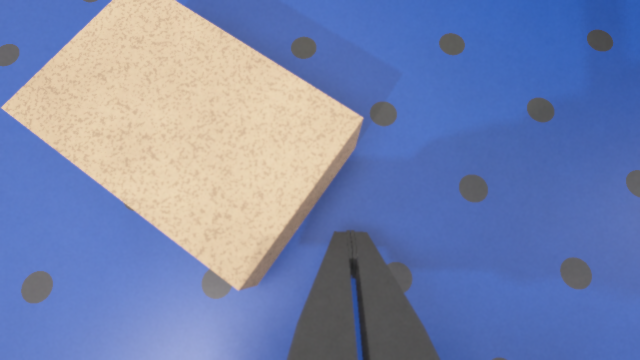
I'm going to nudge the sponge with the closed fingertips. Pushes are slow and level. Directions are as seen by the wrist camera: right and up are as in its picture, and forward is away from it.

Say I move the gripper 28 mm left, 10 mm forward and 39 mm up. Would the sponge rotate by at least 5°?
Yes
